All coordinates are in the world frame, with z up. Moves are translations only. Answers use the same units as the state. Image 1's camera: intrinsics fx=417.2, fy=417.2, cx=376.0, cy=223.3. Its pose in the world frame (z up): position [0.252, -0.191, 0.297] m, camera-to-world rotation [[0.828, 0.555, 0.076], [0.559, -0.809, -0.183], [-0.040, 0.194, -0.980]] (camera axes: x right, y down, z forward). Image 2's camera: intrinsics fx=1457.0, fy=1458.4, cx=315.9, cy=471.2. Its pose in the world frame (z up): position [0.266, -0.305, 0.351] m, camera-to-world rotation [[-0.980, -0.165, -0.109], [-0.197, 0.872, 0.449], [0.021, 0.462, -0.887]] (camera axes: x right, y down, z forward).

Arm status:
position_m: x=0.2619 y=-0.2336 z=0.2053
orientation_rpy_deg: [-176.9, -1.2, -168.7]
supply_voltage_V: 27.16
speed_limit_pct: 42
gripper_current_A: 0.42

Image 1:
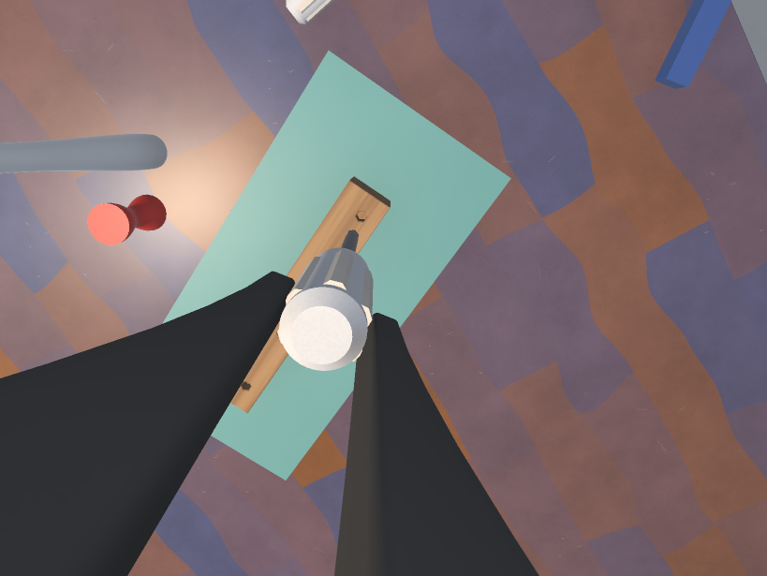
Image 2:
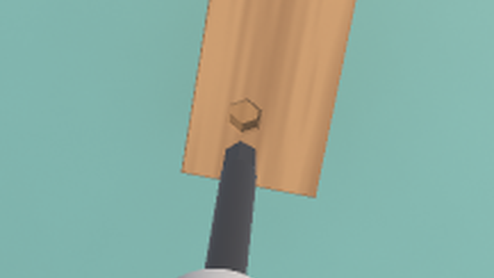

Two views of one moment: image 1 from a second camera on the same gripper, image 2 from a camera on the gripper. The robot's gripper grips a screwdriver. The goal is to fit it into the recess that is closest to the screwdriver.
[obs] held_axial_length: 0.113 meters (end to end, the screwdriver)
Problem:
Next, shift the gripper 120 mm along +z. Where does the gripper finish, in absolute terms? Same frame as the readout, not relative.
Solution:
x=0.2619 y=-0.2336 z=0.3253
